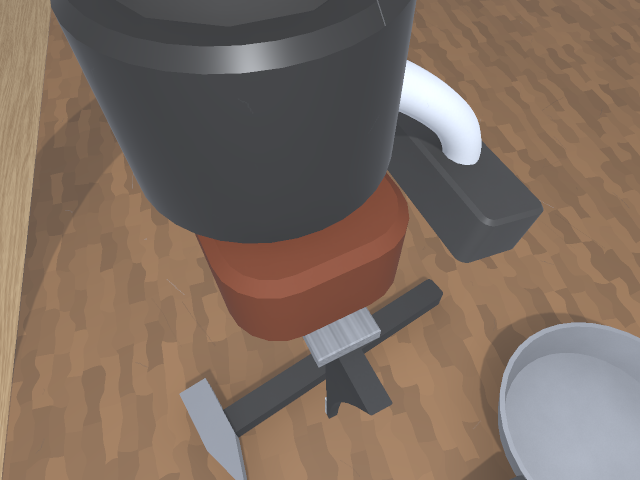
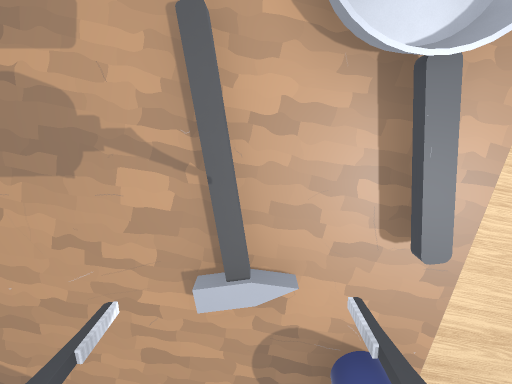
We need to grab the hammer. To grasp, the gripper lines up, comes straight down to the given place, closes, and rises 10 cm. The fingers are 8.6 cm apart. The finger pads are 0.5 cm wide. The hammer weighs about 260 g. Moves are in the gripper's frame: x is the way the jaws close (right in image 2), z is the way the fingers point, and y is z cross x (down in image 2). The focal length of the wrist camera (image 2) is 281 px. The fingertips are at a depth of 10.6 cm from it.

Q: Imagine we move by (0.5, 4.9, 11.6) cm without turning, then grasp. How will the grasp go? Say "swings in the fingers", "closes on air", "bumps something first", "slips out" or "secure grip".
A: secure grip
